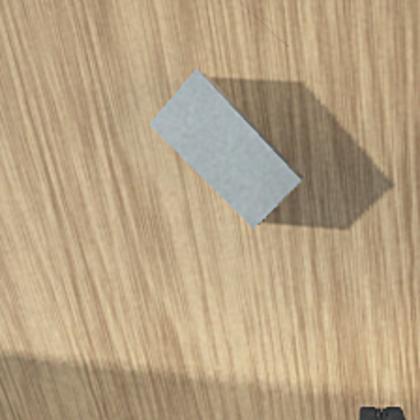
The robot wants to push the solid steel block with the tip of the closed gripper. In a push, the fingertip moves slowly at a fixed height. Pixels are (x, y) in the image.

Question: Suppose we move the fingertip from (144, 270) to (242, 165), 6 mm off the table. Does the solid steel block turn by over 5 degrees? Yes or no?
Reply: Yes
